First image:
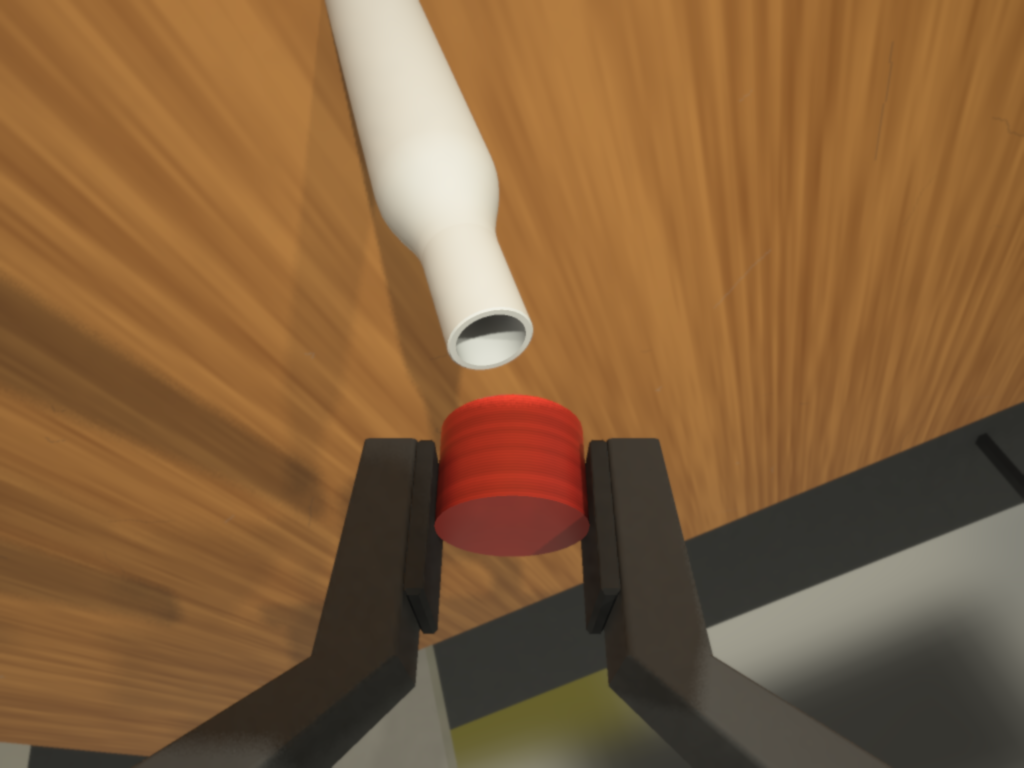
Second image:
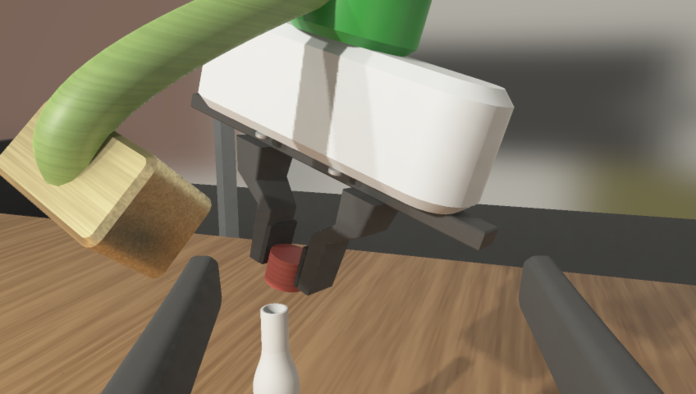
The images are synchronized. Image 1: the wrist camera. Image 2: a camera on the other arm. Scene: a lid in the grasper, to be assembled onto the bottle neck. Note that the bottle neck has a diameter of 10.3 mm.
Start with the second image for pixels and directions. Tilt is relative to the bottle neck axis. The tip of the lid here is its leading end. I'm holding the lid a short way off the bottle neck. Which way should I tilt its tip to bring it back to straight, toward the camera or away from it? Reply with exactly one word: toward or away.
toward
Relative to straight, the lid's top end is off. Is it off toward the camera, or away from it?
toward
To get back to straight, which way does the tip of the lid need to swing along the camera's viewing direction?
Toward the camera
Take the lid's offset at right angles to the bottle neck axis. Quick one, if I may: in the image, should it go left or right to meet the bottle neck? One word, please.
left
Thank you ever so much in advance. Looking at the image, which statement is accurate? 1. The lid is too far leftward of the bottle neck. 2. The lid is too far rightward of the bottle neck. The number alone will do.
2
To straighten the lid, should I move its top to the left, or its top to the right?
Top to the left
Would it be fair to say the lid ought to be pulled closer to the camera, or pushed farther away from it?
pulled
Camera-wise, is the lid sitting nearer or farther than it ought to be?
farther
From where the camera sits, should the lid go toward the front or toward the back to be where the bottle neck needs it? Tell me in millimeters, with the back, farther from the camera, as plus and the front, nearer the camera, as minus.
-4.2 mm
